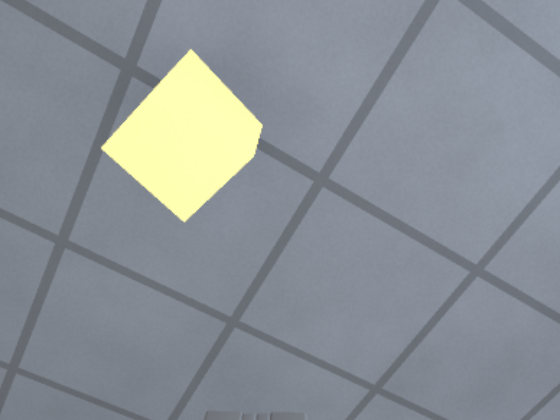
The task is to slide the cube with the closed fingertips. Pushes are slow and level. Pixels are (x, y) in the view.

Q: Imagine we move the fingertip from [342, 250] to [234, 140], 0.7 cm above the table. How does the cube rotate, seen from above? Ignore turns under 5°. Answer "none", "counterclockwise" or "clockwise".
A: counterclockwise
